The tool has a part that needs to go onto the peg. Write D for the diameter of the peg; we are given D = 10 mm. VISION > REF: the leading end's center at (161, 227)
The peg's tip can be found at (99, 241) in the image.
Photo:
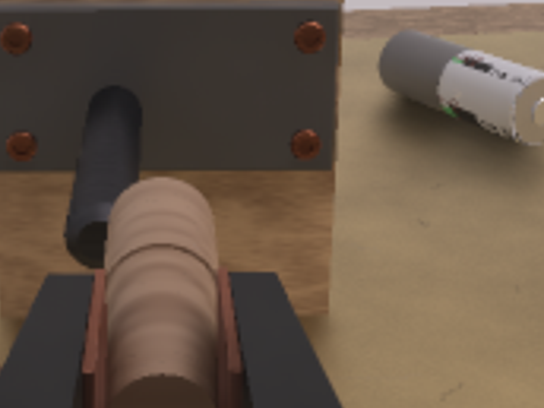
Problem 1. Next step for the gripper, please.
Move the part 8 mm to the left and 3 mm further from the camera. Then guide it straight on.

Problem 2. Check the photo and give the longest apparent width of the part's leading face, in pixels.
105

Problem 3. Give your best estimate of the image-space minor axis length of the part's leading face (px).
99

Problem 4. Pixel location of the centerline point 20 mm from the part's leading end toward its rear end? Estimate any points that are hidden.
(161, 285)

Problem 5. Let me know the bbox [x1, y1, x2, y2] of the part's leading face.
[108, 177, 213, 275]

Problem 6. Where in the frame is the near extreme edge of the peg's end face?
(100, 220)

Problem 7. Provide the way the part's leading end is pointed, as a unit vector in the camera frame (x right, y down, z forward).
[-0.01, -0.39, 0.92]

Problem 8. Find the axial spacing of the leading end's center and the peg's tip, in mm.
3

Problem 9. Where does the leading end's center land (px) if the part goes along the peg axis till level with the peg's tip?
(161, 220)

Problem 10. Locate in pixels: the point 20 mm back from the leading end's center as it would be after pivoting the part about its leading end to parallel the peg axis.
(161, 285)
